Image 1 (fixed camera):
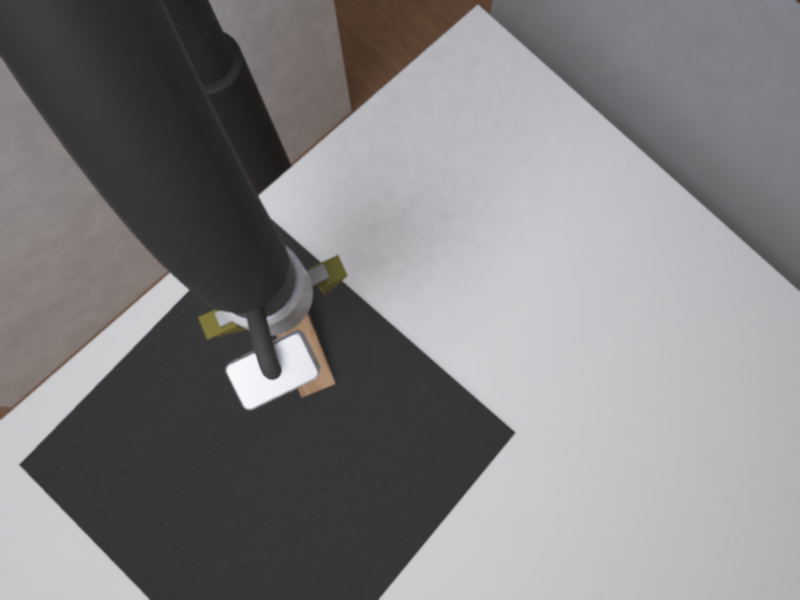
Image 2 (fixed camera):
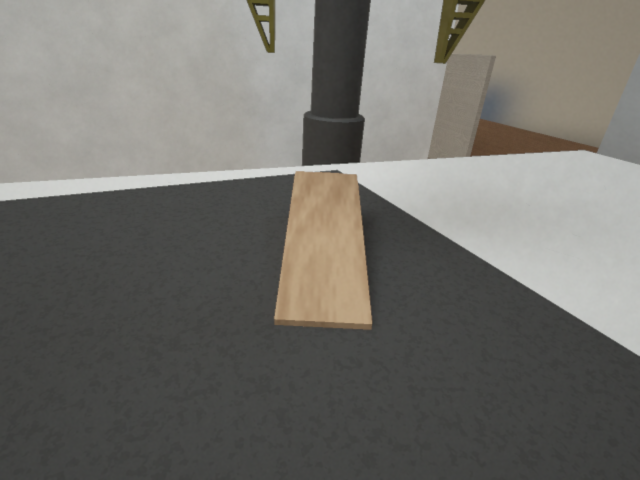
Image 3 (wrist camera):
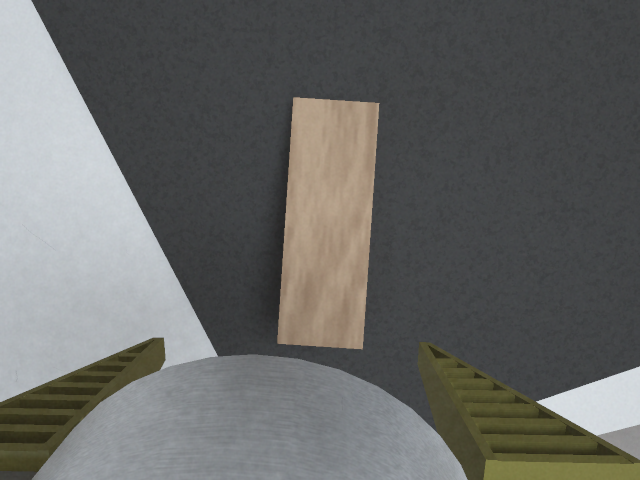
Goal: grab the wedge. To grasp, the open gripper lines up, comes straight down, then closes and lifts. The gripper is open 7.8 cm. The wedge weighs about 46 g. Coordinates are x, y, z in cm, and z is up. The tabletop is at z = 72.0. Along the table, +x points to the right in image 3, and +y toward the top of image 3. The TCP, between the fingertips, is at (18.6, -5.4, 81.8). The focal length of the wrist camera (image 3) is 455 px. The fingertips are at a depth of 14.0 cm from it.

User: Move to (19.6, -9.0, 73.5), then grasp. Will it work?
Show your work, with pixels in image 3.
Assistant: Open fingertips: (247, 332) and (402, 335)
Their height above the table: 1.5 cm
Way in: clear.
The fingers overlap it by 1.6 cm from their tips.
Width at the pads: 3.9 cm
Once gripped, the pads press on it head-on.
Weight: about 46 g
Center of mass: (325, 251), 4.0 cm horizontally from the middle of where it's gripped
The pads can hold that.
Answer: Yes.

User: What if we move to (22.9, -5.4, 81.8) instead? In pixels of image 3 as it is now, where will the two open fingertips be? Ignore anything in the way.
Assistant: (304, 349) and (560, 354)

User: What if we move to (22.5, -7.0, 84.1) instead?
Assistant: (287, 444) and (579, 450)

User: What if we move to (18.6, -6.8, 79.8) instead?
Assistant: (187, 356) and (405, 360)

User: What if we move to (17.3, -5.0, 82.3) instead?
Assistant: (115, 342) and (379, 347)
